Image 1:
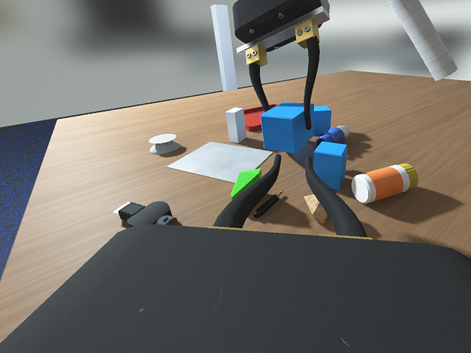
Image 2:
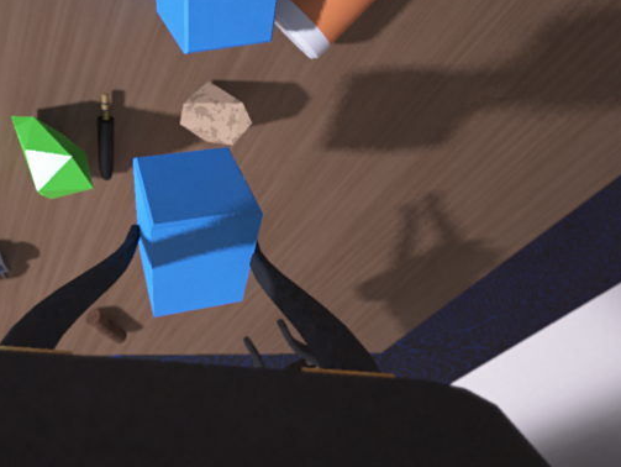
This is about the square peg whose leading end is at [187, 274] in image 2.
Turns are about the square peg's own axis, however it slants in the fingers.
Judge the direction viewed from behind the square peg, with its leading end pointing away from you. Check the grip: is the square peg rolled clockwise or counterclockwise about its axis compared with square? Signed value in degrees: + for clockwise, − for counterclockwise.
-17

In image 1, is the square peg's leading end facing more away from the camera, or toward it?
Toward
